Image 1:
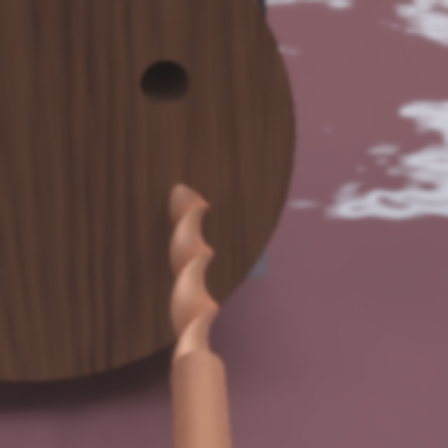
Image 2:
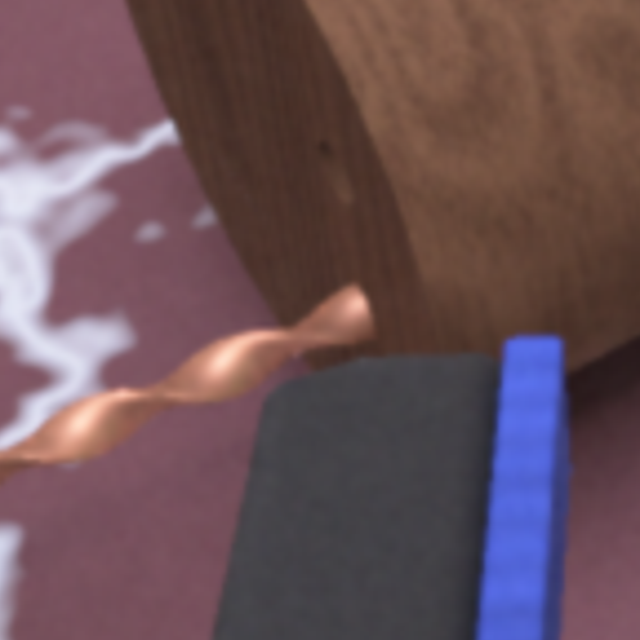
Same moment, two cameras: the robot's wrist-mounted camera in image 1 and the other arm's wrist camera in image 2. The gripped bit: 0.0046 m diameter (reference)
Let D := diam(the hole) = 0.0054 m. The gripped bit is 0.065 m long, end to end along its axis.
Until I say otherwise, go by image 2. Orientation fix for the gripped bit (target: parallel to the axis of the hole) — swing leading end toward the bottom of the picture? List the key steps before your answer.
Leading end at (365, 310)
20 mm back along its center line: (125, 412)
If it were straight, that would be at (134, 429)
The difference has a component of 19.2 px toward the top of the picture
At about 13.17 px/mm, that's 19.2 / 13.17 = 1.5 mm
Its rear end leans asin(1.5 / 20) = 4° that way, so its leading end points toward the bottom of the picture
So: No

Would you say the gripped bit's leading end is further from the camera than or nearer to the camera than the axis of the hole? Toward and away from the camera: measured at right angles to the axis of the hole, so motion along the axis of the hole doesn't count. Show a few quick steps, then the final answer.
Image 2: leading end at (365, 310), hole at (335, 172)
Image 1: leading end at (188, 198), hole at (165, 83)
Let g be the gap along the axis, d the offset away from image 2's camera, and s the offset downward in image 2
s ≈ 10.6 mm
In image 2 it looks 2.5 mm out along the axis: 0.97 g + 0.25 d - 0.01 s = 2.5
In image 1 it looks -0.6 mm across the axis (right is positive): -0.79 d + 0.61 s = -0.6
Solving: g = 0.4 mm, d = 8.9 mm
So: Further

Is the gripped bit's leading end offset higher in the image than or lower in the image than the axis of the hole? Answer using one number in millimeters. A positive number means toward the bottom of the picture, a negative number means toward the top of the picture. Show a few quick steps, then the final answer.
Leading end at (365, 310), hole at (335, 172)
Gap along the axis ≈ 0.3 mm
Pushed straight in, it lands at (369, 308)
Its miss has a component of 136.5 px toward the bottom of the picture
Scale that way ≈ 12.85 px/mm
Offset = 136.5 / 12.85 = 10.6 mm
So: 10.6

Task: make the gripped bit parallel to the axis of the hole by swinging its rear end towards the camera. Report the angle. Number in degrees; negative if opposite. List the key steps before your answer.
If it were straight, the gripped bit would be seen about 76° from end-on
It's seen about 78° from end-on
Its rear end leans 78 - 76 = 2° further from the camera, so its leading end points nearer to the camera
So: 2
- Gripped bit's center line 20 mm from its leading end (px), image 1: (193, 282)
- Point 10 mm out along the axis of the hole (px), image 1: (173, 117)
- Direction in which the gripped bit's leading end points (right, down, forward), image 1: [-0.03, -0.45, 0.89]
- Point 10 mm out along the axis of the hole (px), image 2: (217, 230)
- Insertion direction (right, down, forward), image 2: [0.82, -0.37, 0.43]
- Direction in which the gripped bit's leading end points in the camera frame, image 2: [0.87, -0.32, 0.38]
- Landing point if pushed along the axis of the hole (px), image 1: (188, 196)
